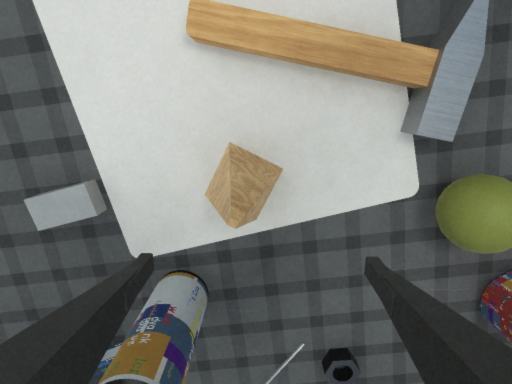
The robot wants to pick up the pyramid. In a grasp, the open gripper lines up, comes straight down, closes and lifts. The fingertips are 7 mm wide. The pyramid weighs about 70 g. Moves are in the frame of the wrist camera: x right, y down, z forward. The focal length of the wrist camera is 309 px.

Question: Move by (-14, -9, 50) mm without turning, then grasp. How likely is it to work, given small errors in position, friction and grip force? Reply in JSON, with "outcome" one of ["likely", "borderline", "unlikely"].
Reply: {"outcome": "unlikely"}

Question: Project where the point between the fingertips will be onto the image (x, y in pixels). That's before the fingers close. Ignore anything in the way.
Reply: (236, 231)

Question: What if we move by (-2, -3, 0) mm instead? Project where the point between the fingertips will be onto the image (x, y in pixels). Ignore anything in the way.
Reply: (255, 256)

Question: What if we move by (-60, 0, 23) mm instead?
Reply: (153, 254)
